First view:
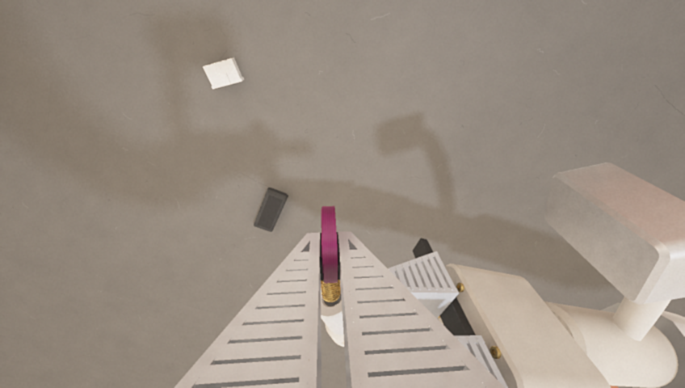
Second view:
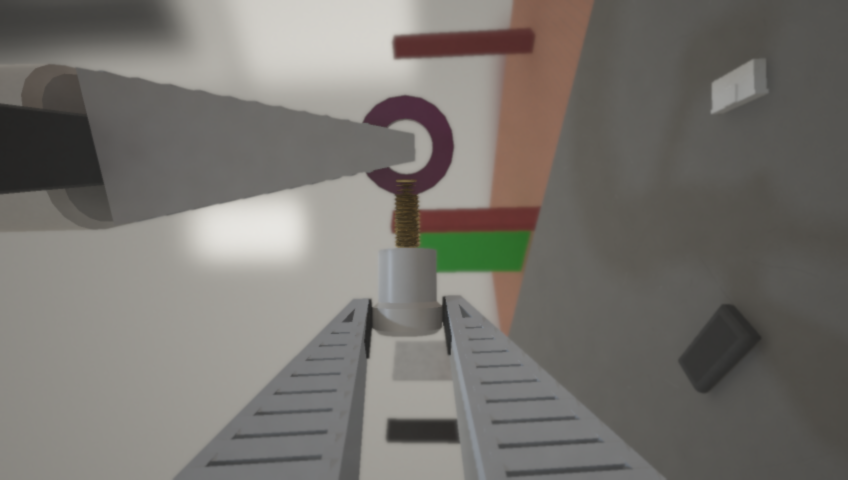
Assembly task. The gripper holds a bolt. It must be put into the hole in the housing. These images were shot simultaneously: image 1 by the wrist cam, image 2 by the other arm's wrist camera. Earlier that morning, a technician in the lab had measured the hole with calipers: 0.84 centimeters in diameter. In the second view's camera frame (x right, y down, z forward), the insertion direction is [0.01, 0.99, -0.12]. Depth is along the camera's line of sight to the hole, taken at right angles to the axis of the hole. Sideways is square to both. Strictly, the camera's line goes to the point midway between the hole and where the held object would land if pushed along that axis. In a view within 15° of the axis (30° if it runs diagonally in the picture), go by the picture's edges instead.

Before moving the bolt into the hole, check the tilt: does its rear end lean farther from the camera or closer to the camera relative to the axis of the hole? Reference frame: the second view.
closer
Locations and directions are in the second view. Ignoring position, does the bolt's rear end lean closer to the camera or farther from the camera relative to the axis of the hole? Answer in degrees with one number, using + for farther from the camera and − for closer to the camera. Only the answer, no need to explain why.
-21.0
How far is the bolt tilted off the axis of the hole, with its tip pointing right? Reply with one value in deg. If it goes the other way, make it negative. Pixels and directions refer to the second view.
0.5
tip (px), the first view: (331, 294)
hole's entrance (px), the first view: (332, 296)
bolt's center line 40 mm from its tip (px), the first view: (328, 219)
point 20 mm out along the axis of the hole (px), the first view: (312, 266)
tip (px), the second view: (407, 245)
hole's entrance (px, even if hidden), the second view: (407, 250)
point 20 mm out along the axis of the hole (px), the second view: (407, 186)
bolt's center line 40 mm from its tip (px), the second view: (405, 104)
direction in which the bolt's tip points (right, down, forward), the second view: [0.00, 0.97, 0.24]
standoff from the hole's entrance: 1.5 mm
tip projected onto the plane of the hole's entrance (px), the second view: (407, 250)
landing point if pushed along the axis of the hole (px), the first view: (332, 296)
